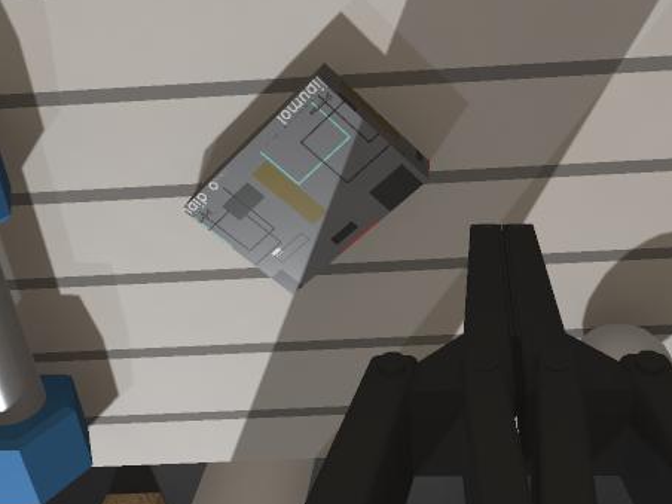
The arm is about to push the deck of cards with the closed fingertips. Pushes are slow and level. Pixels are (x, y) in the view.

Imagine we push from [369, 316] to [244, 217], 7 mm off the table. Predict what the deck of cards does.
It slides, and turns clockwise by about 45° (seen from above).
